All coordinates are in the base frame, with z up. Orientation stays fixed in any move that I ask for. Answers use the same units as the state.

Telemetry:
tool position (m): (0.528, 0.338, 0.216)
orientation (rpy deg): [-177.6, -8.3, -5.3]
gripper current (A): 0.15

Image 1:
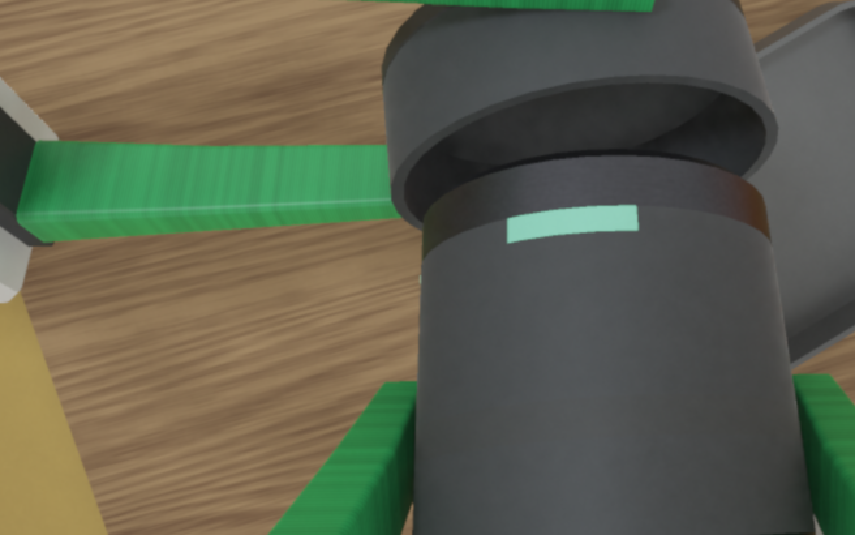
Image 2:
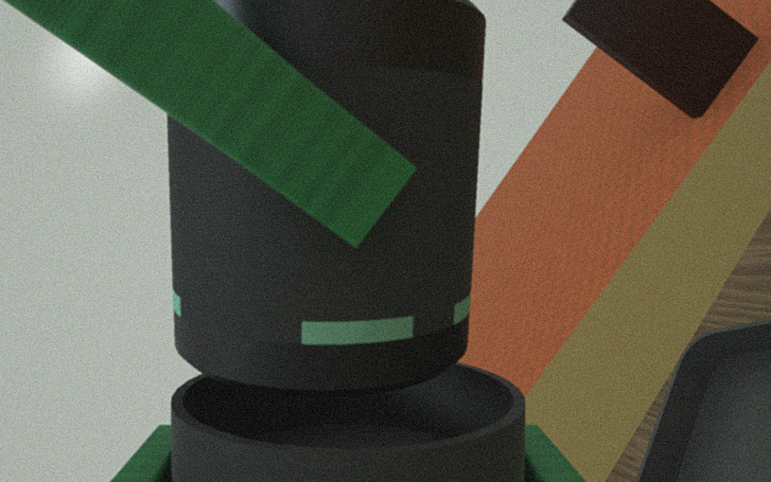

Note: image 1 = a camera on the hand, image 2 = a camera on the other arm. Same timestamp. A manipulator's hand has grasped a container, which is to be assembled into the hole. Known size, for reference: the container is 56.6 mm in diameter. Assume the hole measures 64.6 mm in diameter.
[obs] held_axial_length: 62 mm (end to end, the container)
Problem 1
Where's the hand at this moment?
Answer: (0.528, 0.338, 0.216)
